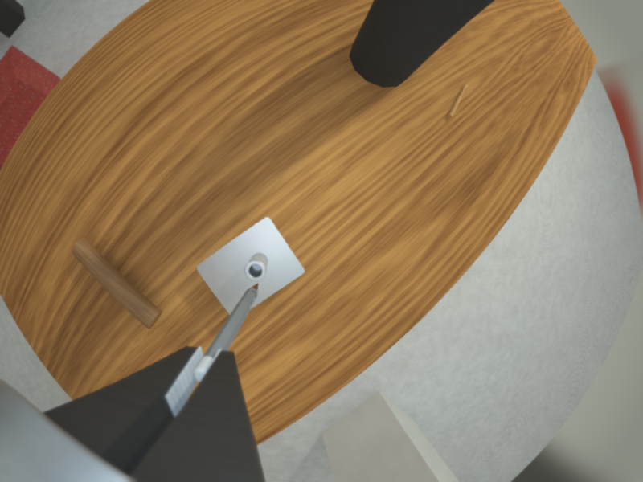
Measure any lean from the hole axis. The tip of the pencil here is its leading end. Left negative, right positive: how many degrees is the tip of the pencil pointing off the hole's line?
9.5°
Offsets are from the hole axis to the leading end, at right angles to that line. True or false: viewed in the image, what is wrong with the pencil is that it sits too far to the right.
True
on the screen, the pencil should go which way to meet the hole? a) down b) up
b
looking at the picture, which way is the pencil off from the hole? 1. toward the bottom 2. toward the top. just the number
1
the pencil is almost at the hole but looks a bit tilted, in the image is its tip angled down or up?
its tip is angled up.
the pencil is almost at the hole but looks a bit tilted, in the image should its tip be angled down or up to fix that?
its tip should be angled down.
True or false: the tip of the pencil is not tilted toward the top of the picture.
False
